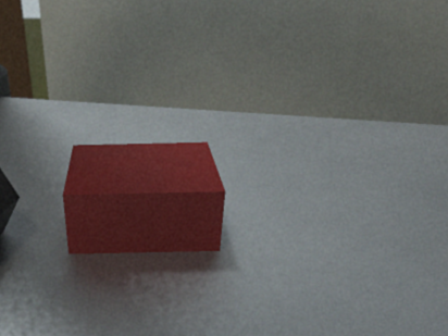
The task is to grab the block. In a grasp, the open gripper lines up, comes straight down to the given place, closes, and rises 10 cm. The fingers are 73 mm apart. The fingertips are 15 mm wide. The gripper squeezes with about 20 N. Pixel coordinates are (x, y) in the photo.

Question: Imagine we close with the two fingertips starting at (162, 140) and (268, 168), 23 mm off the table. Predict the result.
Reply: The fingers miss it, and close on air.
